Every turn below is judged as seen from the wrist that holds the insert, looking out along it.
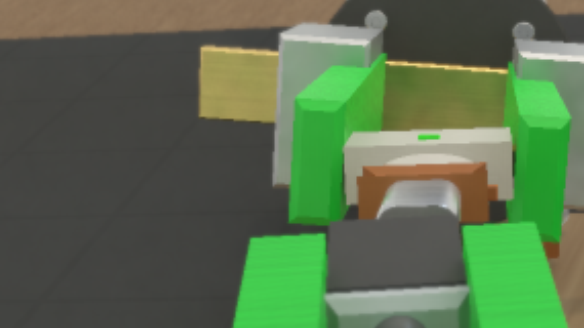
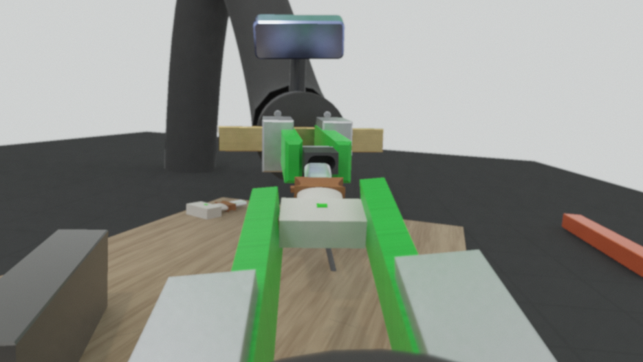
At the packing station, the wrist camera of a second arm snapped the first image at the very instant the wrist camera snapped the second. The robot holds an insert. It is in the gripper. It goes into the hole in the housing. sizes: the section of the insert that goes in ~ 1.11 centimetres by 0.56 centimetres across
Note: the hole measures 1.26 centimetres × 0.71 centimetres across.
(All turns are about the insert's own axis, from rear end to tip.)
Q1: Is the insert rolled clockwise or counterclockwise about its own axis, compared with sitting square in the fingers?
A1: Clockwise
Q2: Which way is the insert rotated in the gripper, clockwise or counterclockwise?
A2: Clockwise
